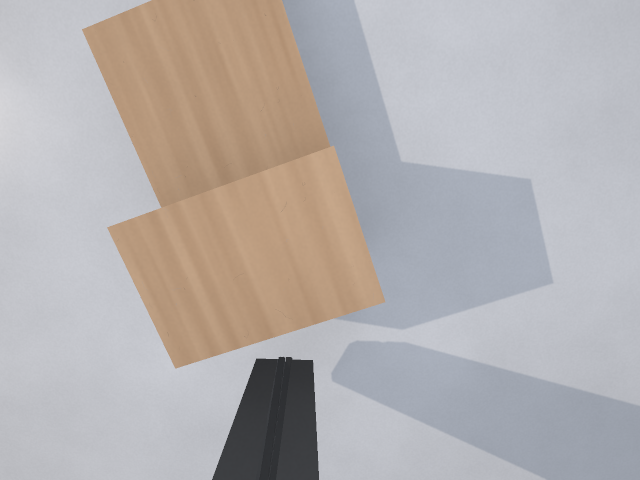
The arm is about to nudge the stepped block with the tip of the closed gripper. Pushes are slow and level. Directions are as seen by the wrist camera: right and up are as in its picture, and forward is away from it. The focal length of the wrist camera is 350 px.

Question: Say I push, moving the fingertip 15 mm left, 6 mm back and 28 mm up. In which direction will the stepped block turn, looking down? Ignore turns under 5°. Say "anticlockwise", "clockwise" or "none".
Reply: clockwise

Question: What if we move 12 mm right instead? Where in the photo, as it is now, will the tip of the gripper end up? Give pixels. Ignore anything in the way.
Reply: (327, 374)

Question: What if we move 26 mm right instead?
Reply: (372, 374)

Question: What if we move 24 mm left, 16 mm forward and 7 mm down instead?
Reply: (219, 377)
